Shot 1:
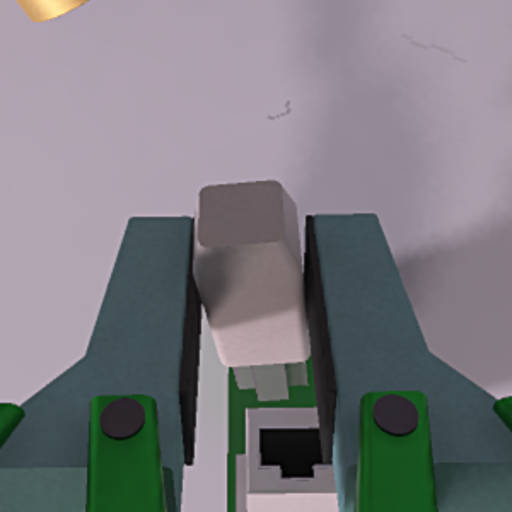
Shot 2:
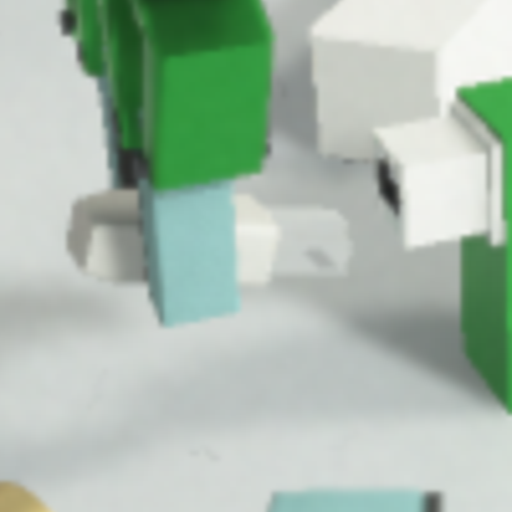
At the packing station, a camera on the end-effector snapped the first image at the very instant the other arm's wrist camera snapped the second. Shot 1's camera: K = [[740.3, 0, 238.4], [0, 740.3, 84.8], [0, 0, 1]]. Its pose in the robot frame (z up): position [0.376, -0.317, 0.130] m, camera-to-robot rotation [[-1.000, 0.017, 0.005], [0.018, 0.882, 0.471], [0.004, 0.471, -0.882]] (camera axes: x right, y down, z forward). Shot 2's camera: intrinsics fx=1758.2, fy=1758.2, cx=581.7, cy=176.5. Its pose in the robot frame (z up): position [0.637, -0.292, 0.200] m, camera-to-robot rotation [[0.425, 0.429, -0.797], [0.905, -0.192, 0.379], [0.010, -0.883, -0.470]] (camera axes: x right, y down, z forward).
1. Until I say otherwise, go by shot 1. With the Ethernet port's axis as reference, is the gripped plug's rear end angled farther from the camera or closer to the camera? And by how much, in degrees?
closer, 18°
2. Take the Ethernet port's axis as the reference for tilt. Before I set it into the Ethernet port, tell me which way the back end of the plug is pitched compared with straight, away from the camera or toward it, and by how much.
Toward the camera by 18°
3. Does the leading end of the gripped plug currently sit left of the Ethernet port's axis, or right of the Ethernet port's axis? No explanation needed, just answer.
left
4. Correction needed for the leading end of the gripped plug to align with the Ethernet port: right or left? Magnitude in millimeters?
right, 4.1 mm
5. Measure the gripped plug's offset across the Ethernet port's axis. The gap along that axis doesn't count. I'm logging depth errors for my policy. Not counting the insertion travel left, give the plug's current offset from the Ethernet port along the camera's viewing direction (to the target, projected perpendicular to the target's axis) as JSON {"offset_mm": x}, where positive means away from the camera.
{"offset_mm": 6.4}
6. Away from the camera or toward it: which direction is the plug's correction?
Toward the camera.
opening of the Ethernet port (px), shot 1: (295, 446)
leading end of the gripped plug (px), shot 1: (272, 368)
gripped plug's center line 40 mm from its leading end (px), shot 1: (246, 243)
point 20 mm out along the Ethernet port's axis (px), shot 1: (297, 364)
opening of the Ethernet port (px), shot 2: (388, 188)
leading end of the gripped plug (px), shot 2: (336, 242)
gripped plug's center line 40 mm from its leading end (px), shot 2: (121, 236)
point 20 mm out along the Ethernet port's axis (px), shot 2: (281, 210)
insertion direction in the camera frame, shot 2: [0.91, -0.19, 0.38]
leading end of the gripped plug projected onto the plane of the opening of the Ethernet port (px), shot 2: (396, 229)
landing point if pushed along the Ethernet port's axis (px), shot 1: (272, 413)
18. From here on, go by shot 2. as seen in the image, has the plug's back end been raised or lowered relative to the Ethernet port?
it's been raised.
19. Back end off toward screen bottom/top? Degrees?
Toward screen top, 12°
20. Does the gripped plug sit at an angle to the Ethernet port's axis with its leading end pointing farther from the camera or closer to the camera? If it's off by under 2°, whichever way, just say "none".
farther
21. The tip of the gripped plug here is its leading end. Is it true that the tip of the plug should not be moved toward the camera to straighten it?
No
